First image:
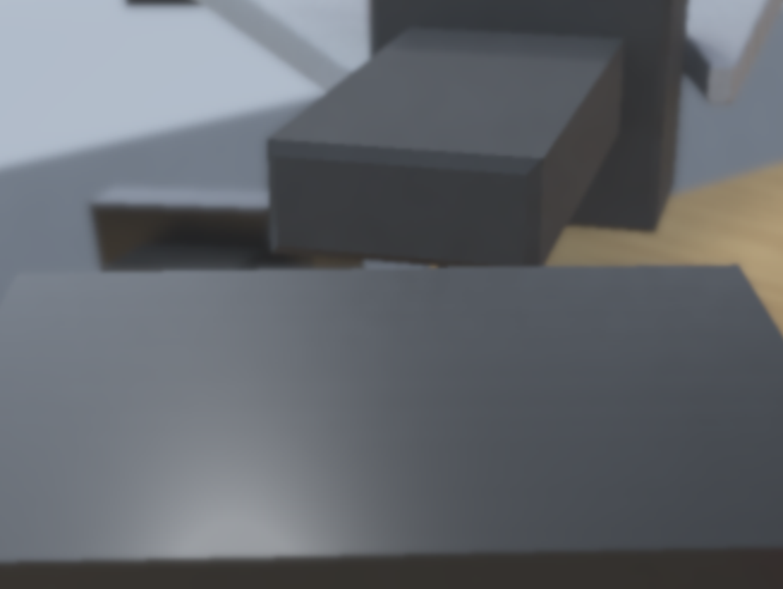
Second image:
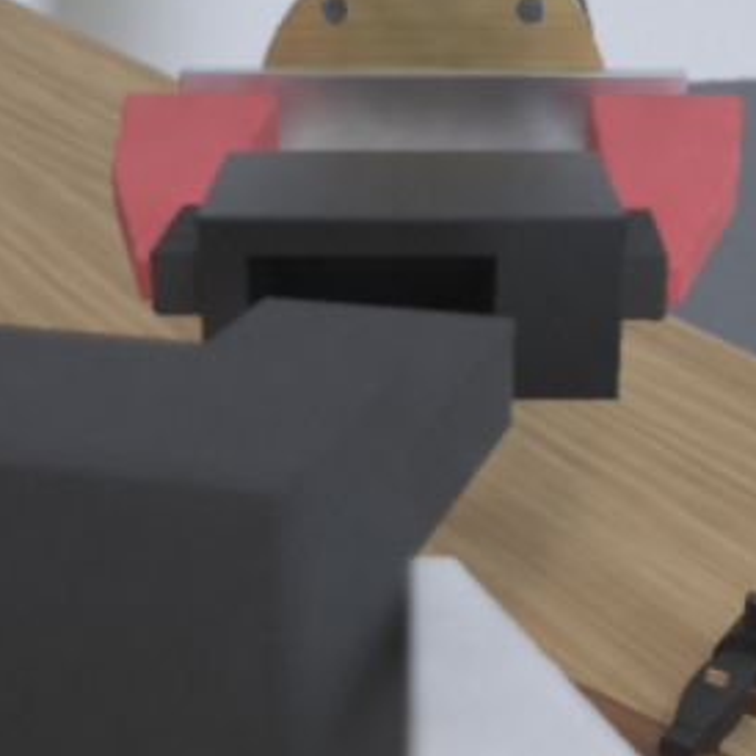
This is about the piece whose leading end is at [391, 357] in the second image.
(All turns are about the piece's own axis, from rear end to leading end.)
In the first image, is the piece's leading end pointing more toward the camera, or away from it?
toward

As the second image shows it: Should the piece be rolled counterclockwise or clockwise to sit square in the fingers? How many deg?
0°

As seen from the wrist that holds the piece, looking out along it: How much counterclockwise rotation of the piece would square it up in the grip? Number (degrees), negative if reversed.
0

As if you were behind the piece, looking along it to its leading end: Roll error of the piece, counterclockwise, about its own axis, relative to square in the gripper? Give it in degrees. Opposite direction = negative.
0
